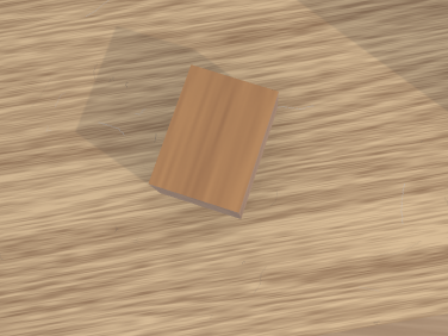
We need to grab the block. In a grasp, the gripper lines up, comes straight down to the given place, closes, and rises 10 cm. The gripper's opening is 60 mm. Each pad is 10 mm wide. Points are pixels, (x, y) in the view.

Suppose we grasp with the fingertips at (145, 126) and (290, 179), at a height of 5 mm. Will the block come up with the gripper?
Yes
